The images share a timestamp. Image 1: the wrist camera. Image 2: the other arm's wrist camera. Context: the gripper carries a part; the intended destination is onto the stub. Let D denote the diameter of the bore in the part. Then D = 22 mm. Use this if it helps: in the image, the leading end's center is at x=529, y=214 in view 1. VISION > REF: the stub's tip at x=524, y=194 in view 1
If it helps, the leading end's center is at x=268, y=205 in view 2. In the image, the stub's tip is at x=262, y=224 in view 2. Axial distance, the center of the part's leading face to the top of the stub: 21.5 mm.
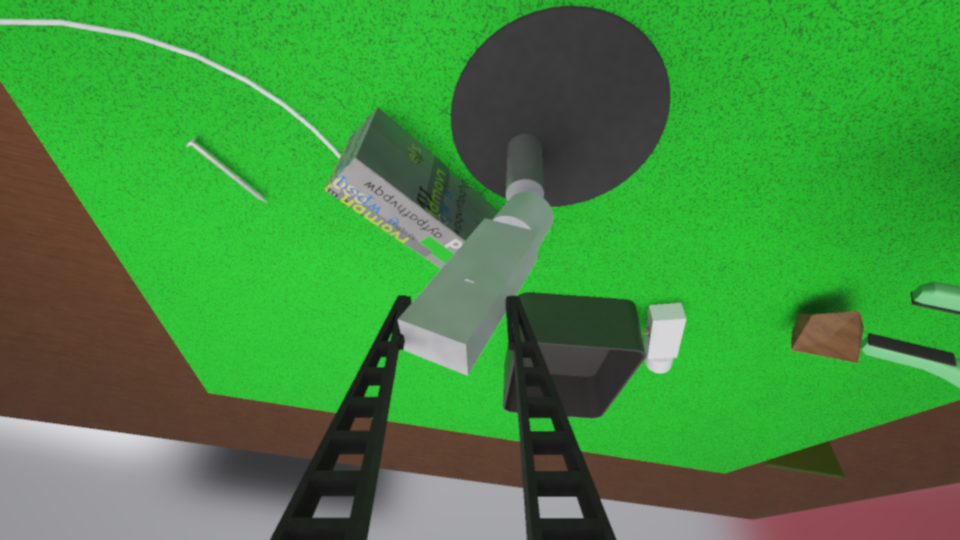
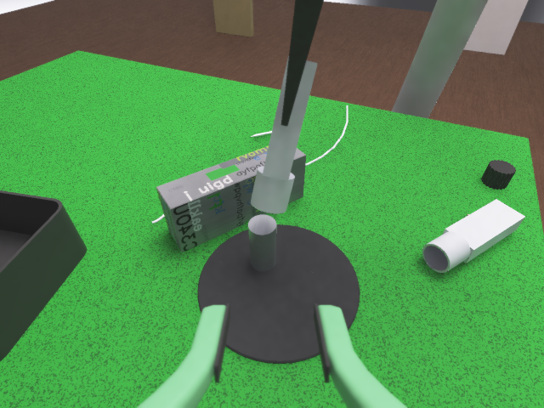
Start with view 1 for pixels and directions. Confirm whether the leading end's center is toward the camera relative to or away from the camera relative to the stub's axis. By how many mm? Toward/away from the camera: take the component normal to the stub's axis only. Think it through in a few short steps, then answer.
View 1: leading end at x=529, y=214, stub at x=524, y=194
View 2: leading end at x=268, y=205, stub at x=262, y=224
Let g be the gap along the axis, d the offset away from view 1's camera, and s the offset to the right in view 1
s ≈ 2.5 mm
In view 1 it looks 9.9 mm out along the axis: 0.64 g + 0.77 d - 0.01 s = 9.9
In view 2 it looks 4.7 mm across the axis (right is positive): -0.99 d - 0.12 s = 4.7
Solving: g = 21.6 mm, d = -5.1 mm
=> Toward, 5.1 mm

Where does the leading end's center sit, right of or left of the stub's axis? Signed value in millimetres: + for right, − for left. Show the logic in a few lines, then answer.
Leading end at x=529, y=214, stub at x=524, y=194
Gap along the axis ≈ 21.5 mm
Pushed straight on, it lands at x=529, y=187
Its miss has a component of 4.5 px right
Scale that way ≈ 1.82 px/mm
Offset = 4.5 / 1.82 = 2.5 mm
=> 2.5

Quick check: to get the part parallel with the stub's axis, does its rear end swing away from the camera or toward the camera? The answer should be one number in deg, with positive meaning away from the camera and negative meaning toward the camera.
12

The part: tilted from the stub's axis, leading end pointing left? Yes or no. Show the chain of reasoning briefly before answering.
Leading end at x=529, y=214
50 mm back along its center line: x=488, y=271
If it were straight, that would be at x=530, y=292
The difference has a component of 41.6 px left
At about 2.31 px/mm, that's 41.6 / 2.31 = 18.0 mm
Its rear end leans asin(18.0 / 50) = 21° that way, so its leading end points right
=> No
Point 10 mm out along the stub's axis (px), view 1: x=524, y=206
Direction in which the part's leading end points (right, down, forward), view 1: [0.44, -0.58, 0.68]
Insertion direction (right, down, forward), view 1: [0.07, -0.77, 0.63]
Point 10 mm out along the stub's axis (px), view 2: x=262, y=214
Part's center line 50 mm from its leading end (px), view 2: x=284, y=135
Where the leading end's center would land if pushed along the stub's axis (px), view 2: x=268, y=227

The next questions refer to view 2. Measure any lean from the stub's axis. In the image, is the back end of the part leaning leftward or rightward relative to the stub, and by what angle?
Rightward, 13°

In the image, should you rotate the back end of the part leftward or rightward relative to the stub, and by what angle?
Leftward, 13°
